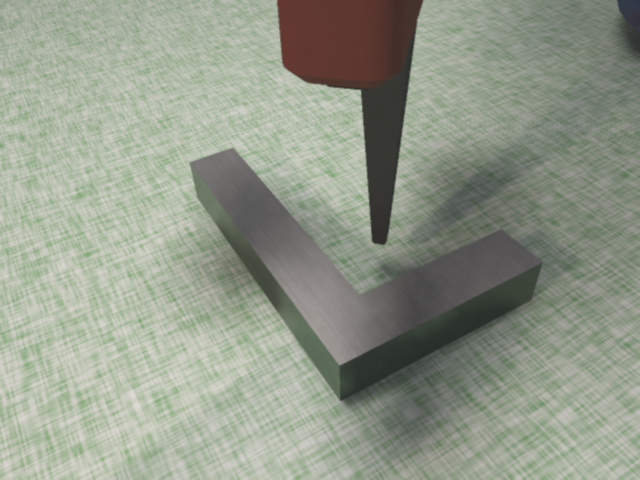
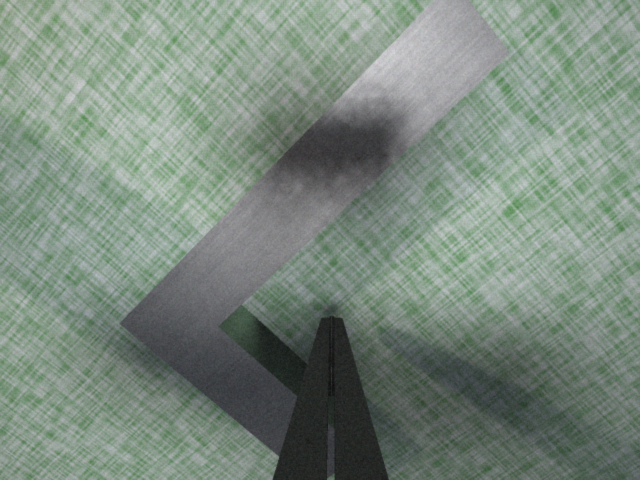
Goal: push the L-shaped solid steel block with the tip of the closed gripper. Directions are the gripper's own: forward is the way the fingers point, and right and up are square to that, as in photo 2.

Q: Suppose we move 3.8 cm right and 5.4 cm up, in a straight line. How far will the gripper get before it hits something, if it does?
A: All the way
